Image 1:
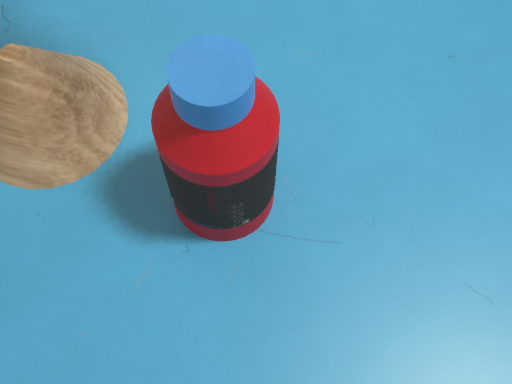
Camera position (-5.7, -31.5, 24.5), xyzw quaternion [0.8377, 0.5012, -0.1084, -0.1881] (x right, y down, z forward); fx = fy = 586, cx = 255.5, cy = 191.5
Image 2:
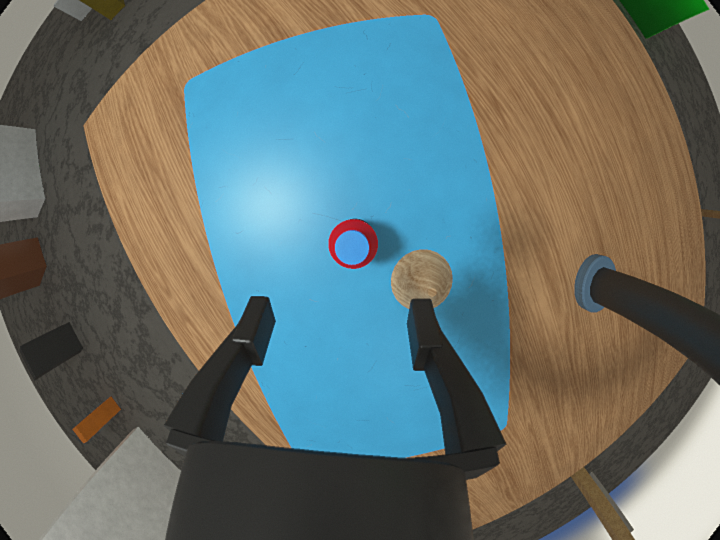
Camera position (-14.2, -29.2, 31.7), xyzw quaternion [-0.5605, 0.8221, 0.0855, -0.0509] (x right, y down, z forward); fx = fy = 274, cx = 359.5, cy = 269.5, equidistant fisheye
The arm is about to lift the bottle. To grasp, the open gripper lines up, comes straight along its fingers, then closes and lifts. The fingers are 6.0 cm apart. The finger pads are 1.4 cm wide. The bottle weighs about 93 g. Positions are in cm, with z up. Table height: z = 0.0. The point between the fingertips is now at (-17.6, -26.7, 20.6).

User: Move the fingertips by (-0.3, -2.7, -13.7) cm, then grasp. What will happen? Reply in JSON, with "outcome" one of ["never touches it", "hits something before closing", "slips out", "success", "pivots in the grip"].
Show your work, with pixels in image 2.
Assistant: Open fingertips: (347, 252) and (412, 253)
Their height above the table: 6.9 cm
Way in: a finger hits the bottle at (345, 263).
Answer: {"outcome": "hits something before closing"}

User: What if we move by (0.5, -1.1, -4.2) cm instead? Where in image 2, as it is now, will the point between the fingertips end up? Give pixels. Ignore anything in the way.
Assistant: (359, 272)

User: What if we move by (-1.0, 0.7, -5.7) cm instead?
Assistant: (342, 298)
